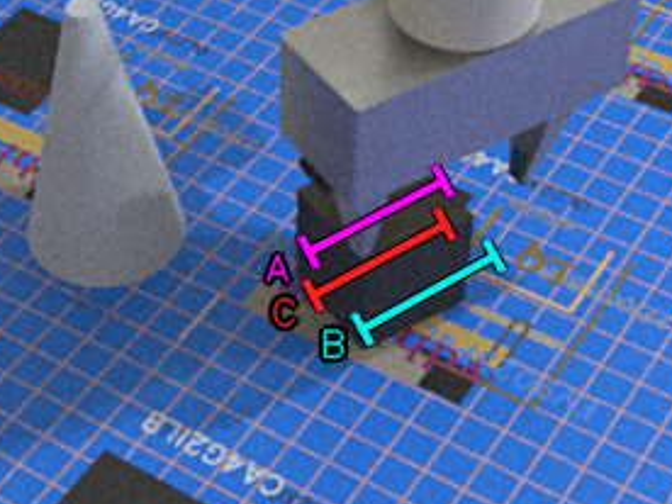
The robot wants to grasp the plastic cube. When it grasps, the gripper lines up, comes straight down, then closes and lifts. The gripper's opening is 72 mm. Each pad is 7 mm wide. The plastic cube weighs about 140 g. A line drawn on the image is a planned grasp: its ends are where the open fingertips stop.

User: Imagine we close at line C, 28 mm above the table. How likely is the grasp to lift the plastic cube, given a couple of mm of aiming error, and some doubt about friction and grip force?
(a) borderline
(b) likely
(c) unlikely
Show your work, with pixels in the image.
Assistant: Open fingertips: [313, 295] and [444, 224]
Way in: clear.
The fingers overlap it by 26 mm from their tips.
Width at the pads: 54 mm
Once gripped, the pads press on it about 5° from head-on.
Weight: about 140 g
Center of mass: [381, 246], 6 mm horizontally from the middle of where it's gripped
The pads can hold that.
Answer: b
